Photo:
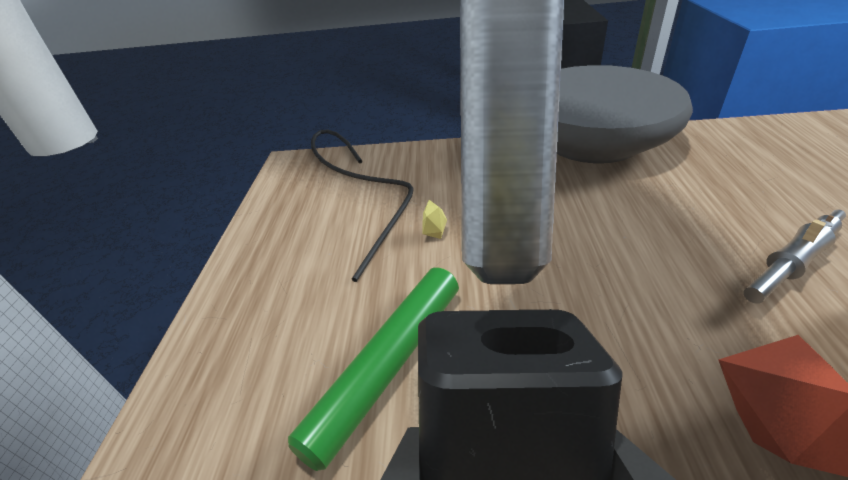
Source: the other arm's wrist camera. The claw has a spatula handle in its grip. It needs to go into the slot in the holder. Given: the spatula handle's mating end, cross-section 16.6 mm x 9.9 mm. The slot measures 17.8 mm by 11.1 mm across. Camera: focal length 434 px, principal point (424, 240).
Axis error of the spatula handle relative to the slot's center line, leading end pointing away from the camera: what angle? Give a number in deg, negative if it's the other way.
0.7
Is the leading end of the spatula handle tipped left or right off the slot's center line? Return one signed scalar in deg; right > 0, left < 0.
0.8
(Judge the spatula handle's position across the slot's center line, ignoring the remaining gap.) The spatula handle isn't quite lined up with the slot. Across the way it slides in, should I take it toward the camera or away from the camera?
toward
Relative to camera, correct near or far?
Near
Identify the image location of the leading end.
(505, 278)
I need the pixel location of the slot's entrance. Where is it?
(526, 339)
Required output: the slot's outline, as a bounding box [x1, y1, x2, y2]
[480, 326, 573, 354]
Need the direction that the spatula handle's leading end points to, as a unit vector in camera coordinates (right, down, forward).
[0.03, 0.96, 0.26]
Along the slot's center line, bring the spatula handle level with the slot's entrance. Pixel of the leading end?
(503, 336)
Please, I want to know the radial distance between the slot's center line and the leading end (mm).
5 mm
